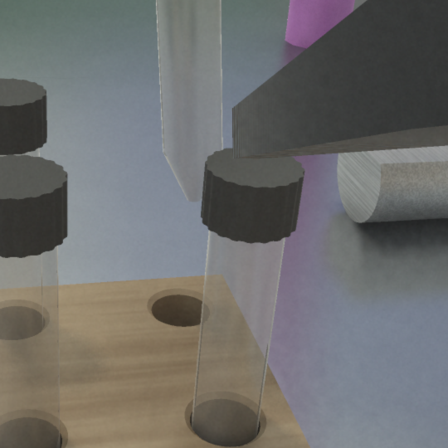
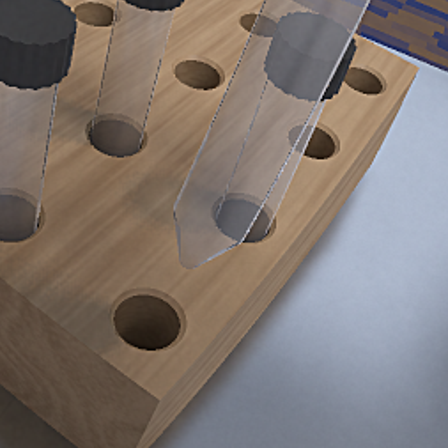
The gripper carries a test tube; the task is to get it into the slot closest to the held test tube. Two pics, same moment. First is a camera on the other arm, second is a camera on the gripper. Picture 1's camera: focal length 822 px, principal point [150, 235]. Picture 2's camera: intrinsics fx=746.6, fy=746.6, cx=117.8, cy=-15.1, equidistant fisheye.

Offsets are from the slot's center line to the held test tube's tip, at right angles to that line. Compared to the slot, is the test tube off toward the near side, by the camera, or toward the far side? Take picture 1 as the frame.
Toward the far side, 4.7 mm.

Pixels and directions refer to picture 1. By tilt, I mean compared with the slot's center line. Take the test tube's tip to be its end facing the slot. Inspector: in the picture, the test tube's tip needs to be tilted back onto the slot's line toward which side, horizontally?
Left

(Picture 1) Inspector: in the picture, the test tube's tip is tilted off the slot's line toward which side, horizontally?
Right

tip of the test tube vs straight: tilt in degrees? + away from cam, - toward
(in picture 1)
-2°

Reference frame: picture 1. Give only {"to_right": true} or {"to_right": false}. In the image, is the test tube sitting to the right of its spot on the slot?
{"to_right": true}
